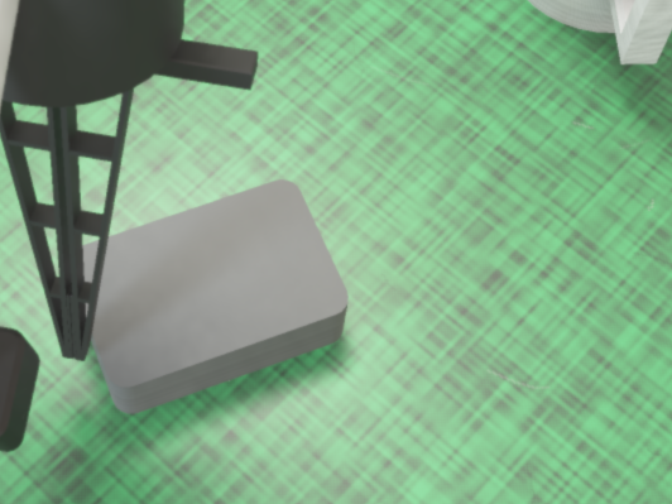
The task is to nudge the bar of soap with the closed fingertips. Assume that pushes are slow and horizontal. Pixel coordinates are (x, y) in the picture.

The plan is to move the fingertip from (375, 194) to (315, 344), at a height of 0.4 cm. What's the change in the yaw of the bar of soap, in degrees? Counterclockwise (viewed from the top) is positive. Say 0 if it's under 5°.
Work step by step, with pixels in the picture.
In the picture, it goes mostly down.
The center of mass is at (207, 295). Projected to the push's height, it's at (207, 304).
The push's line passes right of the center of mass.
Pushing down, right of the center of mass, turns it clockwise.
Answer: -22
